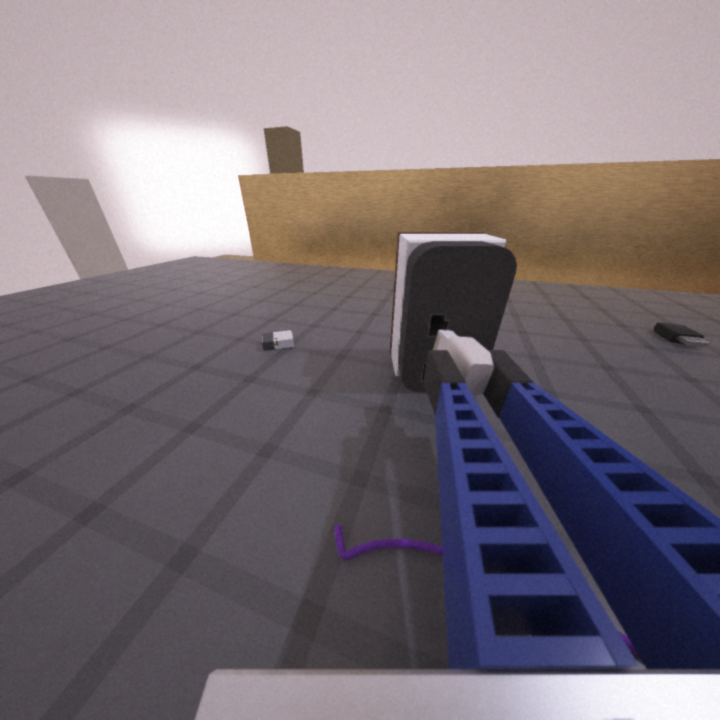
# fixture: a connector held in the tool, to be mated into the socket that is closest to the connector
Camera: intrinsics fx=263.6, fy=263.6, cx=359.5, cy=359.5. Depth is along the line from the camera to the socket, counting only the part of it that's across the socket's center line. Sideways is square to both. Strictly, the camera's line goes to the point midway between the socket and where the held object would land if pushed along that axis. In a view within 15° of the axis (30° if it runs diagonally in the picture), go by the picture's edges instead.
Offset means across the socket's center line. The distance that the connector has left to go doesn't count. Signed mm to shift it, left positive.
-1.7 mm
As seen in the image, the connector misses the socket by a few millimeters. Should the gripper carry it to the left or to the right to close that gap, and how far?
To the right, 1.7 mm
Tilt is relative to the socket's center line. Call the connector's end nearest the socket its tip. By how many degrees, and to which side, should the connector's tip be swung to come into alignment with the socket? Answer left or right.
7 degrees, right
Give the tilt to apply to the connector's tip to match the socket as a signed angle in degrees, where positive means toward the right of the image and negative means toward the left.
+7°
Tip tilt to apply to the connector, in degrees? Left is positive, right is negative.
-7°
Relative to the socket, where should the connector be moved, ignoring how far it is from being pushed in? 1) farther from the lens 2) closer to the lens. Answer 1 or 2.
2
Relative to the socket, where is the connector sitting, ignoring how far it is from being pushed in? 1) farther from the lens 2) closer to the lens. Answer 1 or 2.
1
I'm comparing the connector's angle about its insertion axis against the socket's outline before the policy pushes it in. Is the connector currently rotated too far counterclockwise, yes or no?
No.
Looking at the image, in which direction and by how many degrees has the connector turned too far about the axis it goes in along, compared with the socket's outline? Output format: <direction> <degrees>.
clockwise 7
